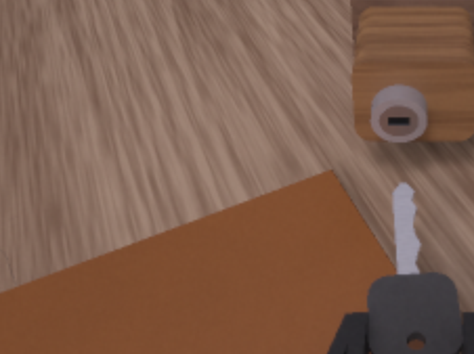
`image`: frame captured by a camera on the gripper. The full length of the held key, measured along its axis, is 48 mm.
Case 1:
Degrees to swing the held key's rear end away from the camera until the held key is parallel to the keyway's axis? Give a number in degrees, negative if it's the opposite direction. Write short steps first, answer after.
Leading end at (403, 186)
30 mm back along its center line: (411, 286)
If it were straight, that would be at (401, 281)
The difference has a component of 5.5 px further from the camera
At about 2.76 px/mm, that's 5.5 / 2.76 = 2.0 mm
Its rear end leans asin(2.0 / 30) = 4° that way, so its leading end points nearer to the camera
=> -4
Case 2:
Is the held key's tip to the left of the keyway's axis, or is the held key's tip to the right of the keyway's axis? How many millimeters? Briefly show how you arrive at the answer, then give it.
Leading end at (403, 186), keyway at (398, 121)
Gap along the axis ≈ 26.7 mm
Pushed straight in, it lands at (404, 121)
Its miss has a component of 6.0 px to the right
Scale that way ≈ 3.33 px/mm
Offset = 6.0 / 3.33 = 1.8 mm
=> Right, 1.8 mm
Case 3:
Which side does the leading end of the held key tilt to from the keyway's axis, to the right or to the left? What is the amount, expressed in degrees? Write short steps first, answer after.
Leading end at (403, 186)
30 mm back along its center line: (411, 286)
If it were straight, that would be at (401, 281)
The difference has a component of 10.4 px to the right
At about 4.36 px/mm, that's 10.4 / 4.36 = 2.4 mm
Its rear end leans asin(2.4 / 30) = 5° that way, so its leading end points to the left
=> Left, 5°
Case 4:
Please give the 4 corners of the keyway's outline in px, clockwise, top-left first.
(387, 117), (410, 117), (410, 125), (387, 125)
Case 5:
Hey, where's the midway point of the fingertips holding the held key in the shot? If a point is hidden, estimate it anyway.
(415, 336)
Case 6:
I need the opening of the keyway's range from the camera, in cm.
19.8 cm
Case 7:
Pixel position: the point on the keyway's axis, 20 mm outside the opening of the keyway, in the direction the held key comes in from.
(397, 168)
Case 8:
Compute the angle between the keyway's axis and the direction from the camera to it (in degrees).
40°
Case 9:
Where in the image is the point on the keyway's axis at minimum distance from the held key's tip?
(396, 186)
